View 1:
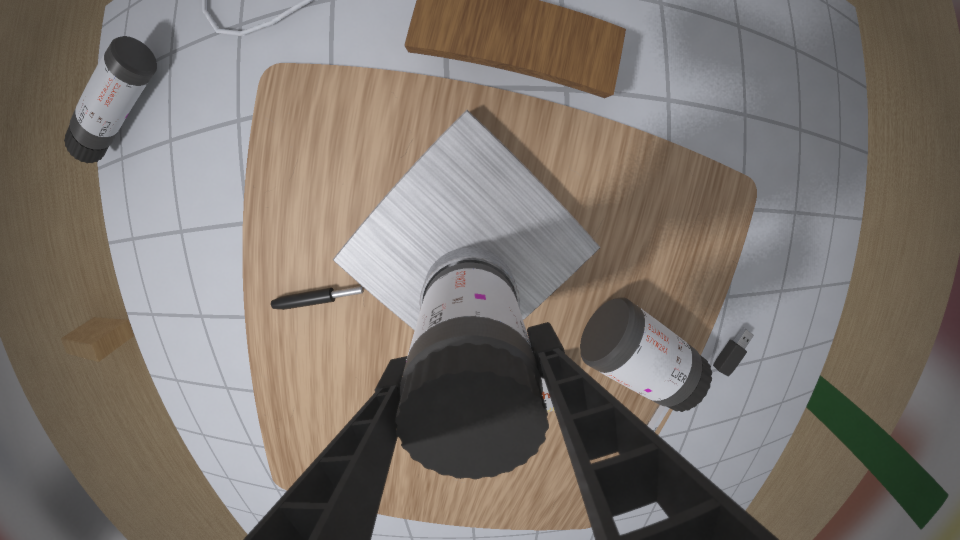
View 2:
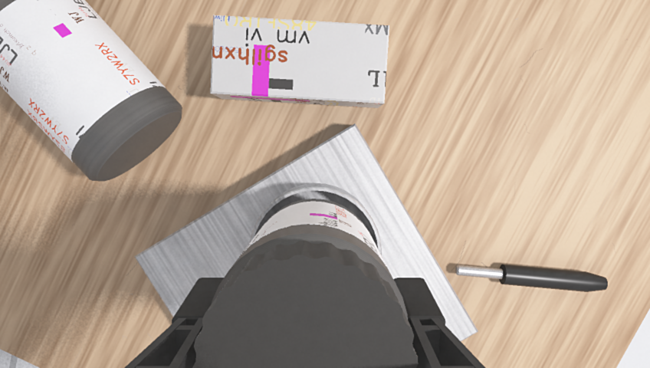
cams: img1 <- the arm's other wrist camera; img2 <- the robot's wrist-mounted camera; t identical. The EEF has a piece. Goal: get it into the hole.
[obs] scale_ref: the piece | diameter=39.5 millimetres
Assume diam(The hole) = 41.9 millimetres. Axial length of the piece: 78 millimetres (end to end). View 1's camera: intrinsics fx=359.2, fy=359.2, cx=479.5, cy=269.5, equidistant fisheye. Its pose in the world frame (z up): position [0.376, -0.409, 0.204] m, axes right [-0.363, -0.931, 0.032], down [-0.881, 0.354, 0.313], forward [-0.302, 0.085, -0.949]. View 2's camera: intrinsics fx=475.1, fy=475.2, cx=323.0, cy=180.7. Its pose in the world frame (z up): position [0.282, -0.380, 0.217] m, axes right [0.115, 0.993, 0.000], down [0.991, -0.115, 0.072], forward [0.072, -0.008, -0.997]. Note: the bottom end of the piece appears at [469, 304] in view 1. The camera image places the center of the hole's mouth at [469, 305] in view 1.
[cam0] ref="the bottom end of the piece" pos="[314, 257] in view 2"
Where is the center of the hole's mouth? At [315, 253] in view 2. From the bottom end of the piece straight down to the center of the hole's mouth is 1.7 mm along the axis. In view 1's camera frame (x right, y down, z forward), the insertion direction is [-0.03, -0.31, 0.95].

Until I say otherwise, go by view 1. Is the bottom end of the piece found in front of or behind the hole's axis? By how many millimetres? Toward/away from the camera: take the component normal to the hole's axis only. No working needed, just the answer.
1.1 mm in front
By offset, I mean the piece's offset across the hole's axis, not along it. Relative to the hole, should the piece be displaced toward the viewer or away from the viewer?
Away from the viewer
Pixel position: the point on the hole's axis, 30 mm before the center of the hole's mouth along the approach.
[470, 339]
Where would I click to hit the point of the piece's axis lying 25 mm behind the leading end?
[470, 332]
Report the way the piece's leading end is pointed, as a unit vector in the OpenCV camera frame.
[-0.03, -0.31, 0.95]
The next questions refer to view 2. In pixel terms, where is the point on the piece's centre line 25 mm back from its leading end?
[312, 278]
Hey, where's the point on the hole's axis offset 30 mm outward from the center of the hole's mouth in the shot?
[313, 277]
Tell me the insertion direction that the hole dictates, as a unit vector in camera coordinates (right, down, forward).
[0.00, -0.07, 1.00]
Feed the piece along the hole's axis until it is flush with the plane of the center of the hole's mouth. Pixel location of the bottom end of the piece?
[314, 256]
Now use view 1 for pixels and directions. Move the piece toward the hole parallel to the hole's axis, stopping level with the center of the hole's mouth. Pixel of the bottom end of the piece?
[469, 303]
